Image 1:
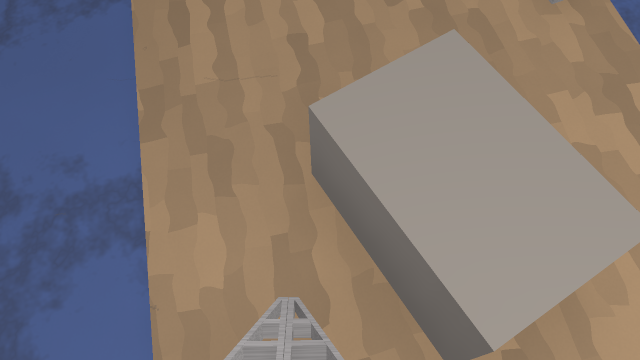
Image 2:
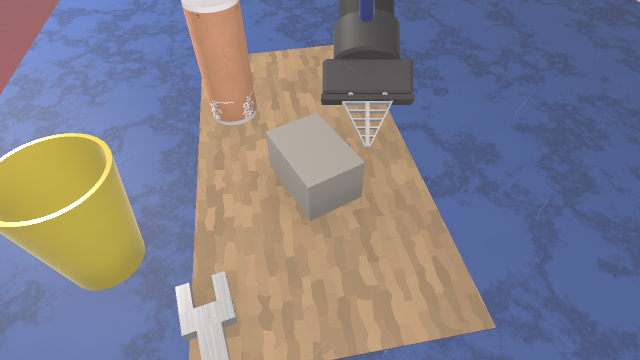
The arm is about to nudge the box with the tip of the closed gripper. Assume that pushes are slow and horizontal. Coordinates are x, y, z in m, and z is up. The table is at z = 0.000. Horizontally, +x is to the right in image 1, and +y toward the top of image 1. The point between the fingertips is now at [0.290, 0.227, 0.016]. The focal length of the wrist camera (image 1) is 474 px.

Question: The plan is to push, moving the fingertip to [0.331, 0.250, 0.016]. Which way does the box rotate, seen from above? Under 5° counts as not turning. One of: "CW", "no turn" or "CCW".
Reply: no turn

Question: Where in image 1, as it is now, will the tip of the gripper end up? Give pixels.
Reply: [413, 230]
